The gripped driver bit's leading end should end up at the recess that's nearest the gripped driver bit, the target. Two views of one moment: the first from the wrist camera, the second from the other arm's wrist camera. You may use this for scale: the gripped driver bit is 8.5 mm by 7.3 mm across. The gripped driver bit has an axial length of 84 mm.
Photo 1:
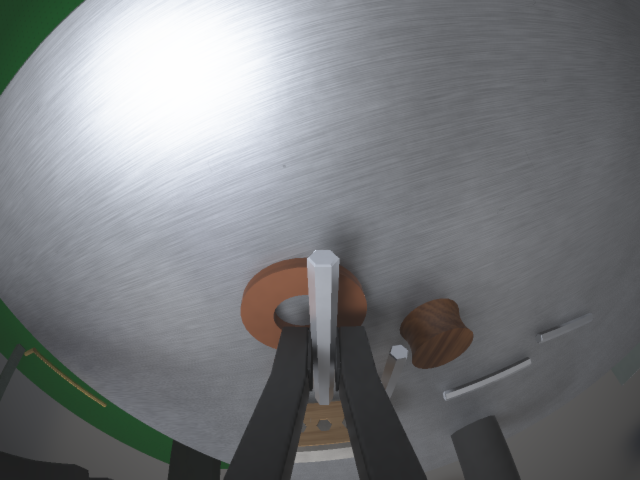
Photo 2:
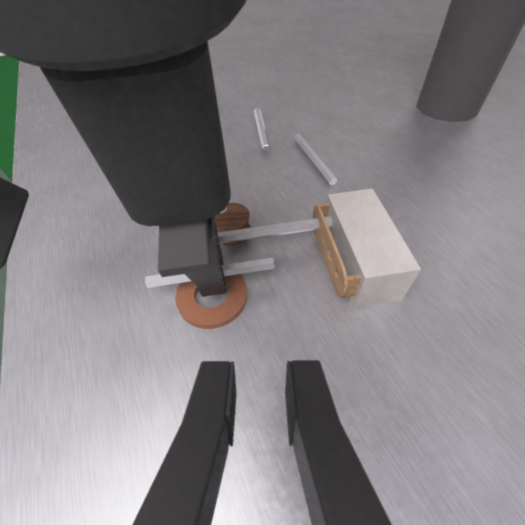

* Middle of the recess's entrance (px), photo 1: (324, 424)
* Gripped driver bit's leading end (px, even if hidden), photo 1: (324, 398)
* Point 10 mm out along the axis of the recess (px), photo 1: (324, 419)
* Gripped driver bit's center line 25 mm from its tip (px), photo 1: (323, 373)
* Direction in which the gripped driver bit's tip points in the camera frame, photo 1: [0.00, 0.84, 0.54]
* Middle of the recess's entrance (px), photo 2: (329, 254)
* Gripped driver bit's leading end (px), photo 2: (273, 263)
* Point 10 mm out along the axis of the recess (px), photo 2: (314, 256)
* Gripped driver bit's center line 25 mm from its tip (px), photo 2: (236, 268)
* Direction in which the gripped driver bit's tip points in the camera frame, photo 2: [0.99, -0.15, 0.06]
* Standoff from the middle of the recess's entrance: 38.2 mm
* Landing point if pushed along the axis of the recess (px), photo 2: (329, 254)
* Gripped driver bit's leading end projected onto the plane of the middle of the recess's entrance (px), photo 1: (324, 423)

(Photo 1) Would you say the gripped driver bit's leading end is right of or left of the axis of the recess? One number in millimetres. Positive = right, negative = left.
0.0
